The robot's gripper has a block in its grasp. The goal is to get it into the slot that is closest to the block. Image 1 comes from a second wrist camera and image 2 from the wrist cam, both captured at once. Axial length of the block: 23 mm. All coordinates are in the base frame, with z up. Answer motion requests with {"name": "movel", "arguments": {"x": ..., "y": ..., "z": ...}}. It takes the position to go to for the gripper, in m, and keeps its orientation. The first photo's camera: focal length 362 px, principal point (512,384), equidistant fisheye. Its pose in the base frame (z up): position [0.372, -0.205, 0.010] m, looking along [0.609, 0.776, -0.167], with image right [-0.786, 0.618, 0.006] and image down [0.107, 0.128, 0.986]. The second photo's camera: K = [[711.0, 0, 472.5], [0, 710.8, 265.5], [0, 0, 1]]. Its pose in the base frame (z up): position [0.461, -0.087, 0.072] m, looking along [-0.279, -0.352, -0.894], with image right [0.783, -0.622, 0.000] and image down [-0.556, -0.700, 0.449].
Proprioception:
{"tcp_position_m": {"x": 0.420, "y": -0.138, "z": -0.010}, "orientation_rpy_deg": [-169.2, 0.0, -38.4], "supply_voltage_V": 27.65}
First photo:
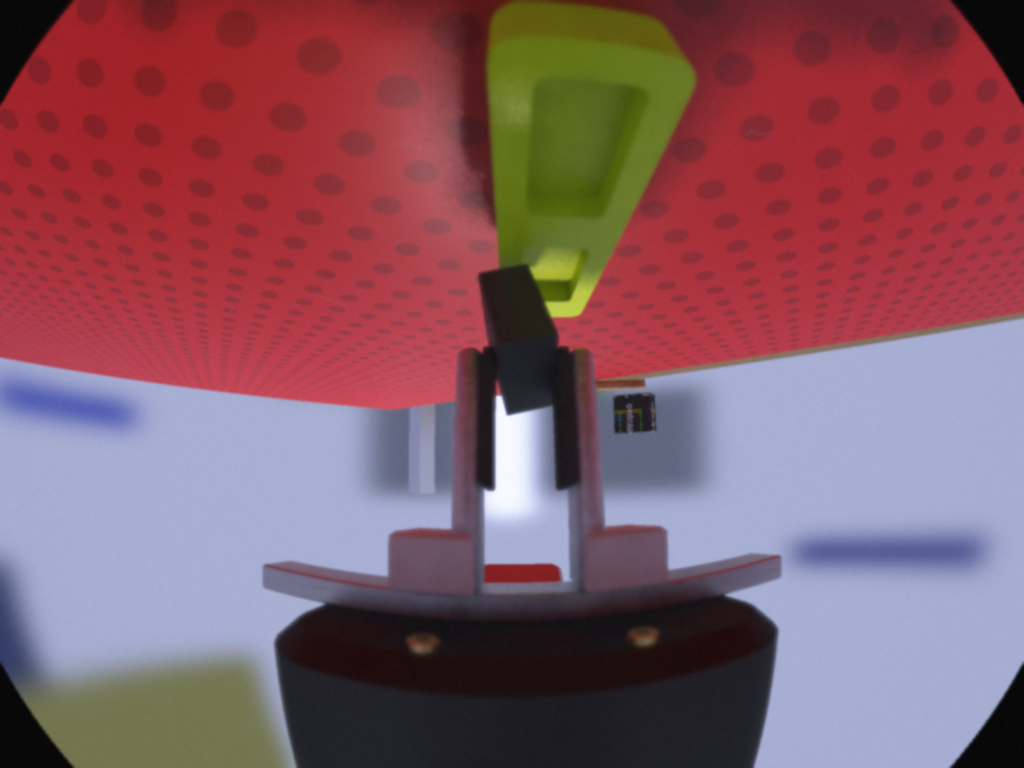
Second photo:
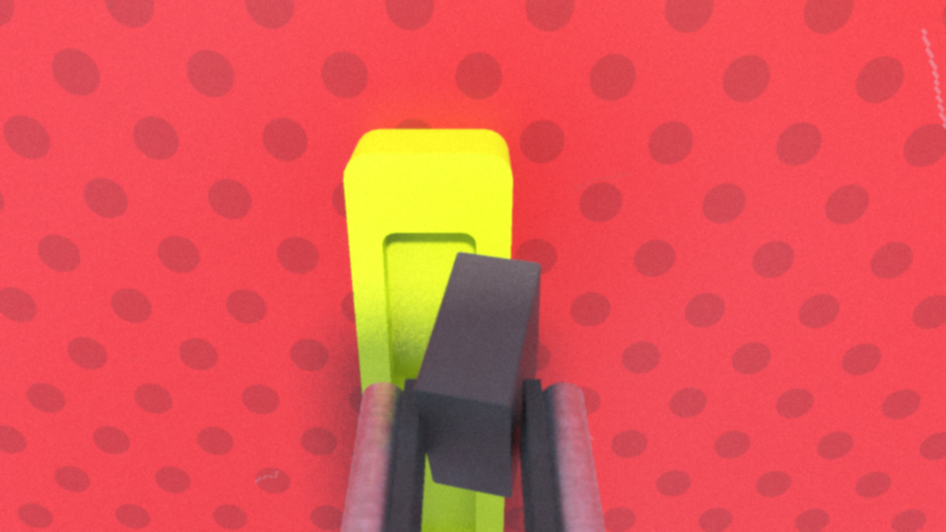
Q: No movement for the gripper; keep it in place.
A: {"name": "movel", "arguments": {"x": 0.420, "y": -0.138, "z": -0.010}}
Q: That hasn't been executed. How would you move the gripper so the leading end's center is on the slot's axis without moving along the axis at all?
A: {"name": "movel", "arguments": {"x": 0.408, "y": -0.135, "z": -0.010}}
